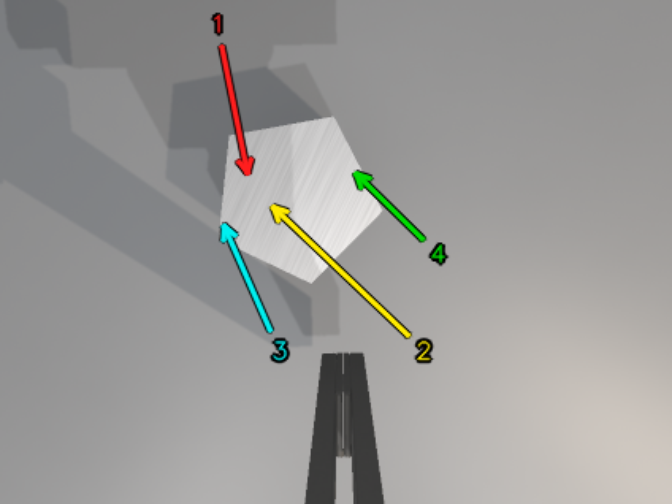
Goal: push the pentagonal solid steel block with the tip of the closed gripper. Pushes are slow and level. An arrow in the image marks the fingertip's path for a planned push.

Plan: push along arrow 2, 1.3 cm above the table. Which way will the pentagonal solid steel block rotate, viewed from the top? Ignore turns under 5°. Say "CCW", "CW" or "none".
CW
